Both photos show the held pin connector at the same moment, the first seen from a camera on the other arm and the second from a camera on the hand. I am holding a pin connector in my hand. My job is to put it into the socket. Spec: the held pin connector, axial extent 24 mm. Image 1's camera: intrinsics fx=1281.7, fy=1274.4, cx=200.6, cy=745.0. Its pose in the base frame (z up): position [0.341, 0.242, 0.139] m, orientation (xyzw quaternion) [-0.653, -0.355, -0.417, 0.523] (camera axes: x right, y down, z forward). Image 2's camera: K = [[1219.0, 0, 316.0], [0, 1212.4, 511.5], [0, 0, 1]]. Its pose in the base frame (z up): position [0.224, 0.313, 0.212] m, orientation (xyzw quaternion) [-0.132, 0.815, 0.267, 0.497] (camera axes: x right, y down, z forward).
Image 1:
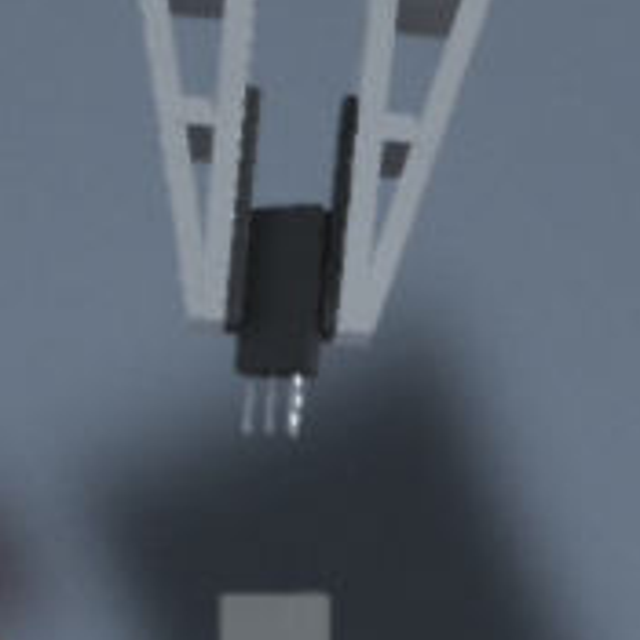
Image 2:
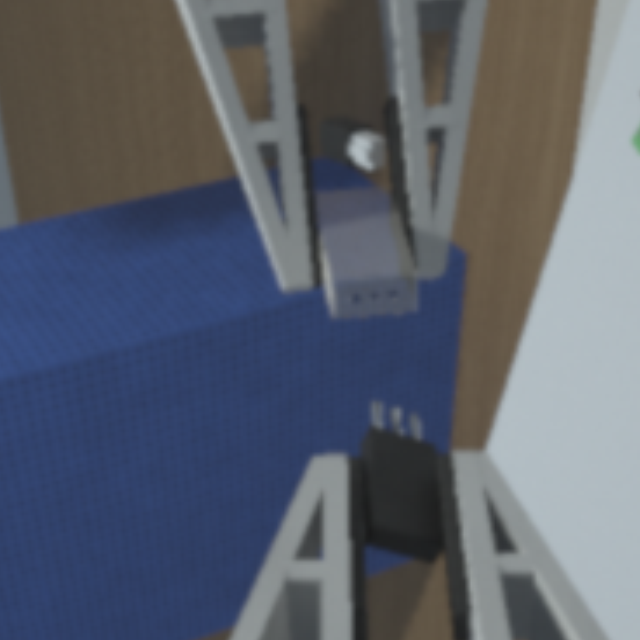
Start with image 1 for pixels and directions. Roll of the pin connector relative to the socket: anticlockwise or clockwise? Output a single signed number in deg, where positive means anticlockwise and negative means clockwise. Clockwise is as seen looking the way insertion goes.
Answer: -24
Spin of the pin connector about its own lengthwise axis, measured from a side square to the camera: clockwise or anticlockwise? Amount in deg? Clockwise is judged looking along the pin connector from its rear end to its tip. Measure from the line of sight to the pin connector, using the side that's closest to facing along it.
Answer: Hard to tell from this view: somewhere between 35° clockwise and 4° clockwise. A closer look or another angle would help.
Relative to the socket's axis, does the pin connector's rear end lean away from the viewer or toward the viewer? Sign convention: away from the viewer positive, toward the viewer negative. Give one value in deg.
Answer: 0
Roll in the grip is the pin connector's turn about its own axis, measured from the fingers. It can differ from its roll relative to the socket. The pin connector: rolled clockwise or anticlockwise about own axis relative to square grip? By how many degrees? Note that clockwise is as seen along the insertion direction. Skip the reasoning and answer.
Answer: Clockwise, 24°
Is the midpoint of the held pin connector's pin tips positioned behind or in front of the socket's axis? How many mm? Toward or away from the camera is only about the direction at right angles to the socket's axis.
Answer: Behind, 5.0 mm
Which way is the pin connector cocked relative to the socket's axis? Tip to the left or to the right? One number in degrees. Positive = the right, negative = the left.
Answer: -6
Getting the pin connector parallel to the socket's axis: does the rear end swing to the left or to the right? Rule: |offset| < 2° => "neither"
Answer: Left
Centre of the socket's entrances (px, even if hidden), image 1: (273, 595)
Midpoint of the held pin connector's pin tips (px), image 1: (269, 434)
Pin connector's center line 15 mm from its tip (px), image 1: (282, 297)
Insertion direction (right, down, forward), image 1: [0.02, 1.00, 0.06]
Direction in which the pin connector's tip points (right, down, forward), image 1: [-0.09, 0.99, 0.07]
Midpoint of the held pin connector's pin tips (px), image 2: (395, 410)
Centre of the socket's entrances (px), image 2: (374, 296)
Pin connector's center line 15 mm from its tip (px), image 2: (401, 489)
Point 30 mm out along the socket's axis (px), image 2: (412, 438)
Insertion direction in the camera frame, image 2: [-0.11, -0.67, 0.73]
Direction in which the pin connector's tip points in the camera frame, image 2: [0.00, -0.67, 0.74]
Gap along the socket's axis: 18.3 mm
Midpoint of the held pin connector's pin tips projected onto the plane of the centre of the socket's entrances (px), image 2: (374, 328)
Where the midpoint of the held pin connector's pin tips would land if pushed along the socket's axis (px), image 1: (272, 598)
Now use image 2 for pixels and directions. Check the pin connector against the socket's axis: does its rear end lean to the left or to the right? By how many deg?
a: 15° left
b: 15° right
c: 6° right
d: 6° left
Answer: d
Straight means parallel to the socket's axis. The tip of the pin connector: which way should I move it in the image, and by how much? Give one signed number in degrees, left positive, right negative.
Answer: 6°
